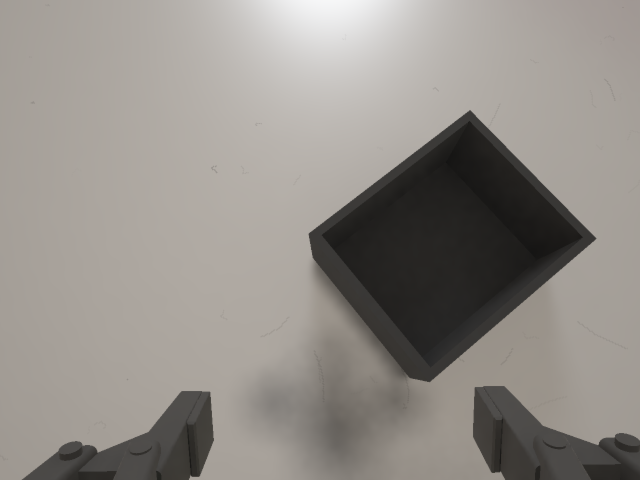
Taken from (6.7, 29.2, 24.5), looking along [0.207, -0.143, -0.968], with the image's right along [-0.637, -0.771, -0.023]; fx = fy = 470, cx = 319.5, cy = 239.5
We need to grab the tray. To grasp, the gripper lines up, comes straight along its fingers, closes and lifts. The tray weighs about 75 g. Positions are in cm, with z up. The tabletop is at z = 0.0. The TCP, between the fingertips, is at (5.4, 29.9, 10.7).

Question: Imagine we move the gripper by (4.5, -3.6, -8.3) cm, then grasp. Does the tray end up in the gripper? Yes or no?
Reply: Yes
